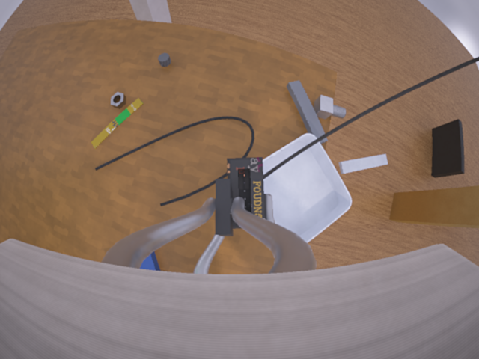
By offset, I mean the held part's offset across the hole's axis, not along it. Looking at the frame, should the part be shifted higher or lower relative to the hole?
Higher
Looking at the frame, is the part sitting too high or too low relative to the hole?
Too low
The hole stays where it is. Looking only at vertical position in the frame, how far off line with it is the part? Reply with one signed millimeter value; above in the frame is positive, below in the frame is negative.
-16.6 mm
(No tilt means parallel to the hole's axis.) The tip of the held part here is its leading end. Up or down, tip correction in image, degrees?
Up 16°
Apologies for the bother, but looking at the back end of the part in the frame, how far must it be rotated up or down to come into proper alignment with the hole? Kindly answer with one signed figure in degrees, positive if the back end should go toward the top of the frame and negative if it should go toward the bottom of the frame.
-16°
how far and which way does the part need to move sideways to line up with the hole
12.9 mm right
